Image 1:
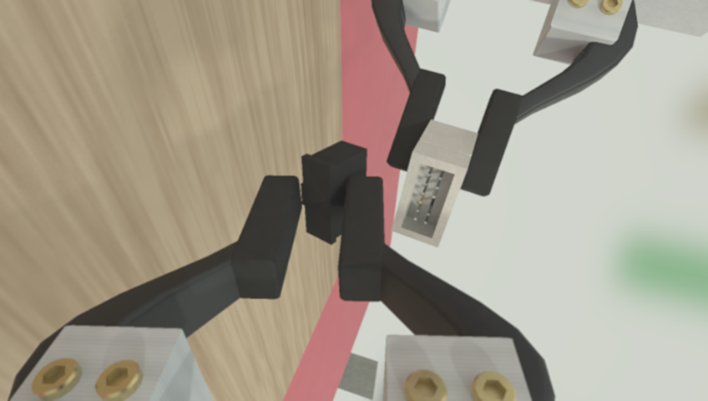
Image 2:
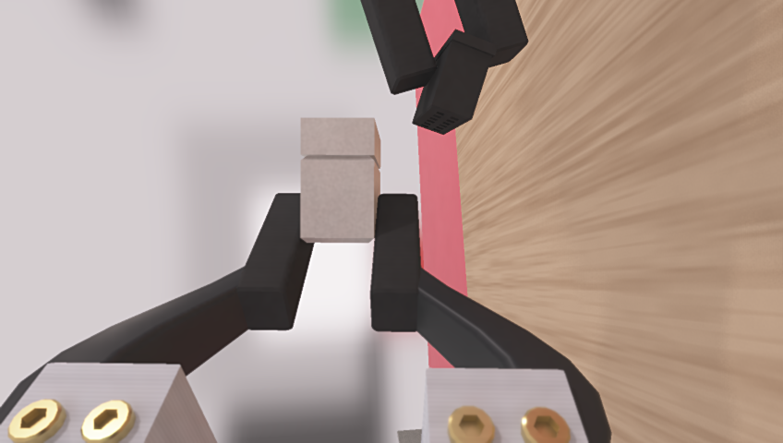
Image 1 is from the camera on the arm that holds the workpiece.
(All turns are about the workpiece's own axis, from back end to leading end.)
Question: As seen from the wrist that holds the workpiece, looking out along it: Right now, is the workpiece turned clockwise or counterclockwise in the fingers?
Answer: clockwise
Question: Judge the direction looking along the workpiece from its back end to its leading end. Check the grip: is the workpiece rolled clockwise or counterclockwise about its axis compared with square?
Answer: clockwise
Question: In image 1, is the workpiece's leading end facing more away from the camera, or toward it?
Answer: away
